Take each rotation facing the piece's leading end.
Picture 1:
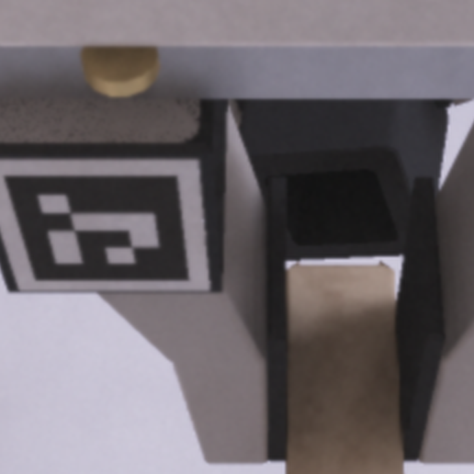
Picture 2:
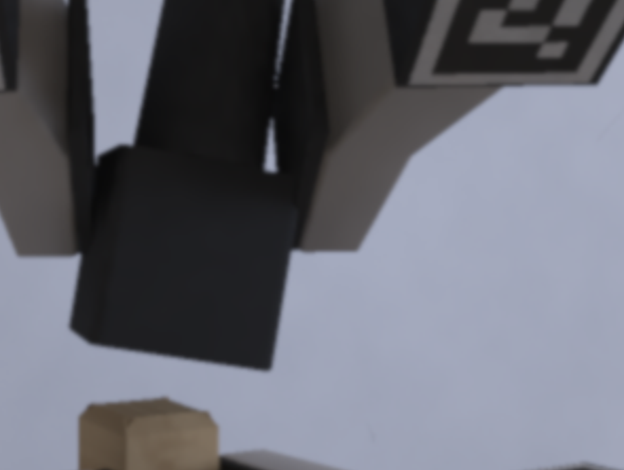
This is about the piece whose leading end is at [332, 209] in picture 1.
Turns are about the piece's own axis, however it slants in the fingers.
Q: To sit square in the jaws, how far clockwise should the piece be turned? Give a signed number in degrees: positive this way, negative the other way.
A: -9
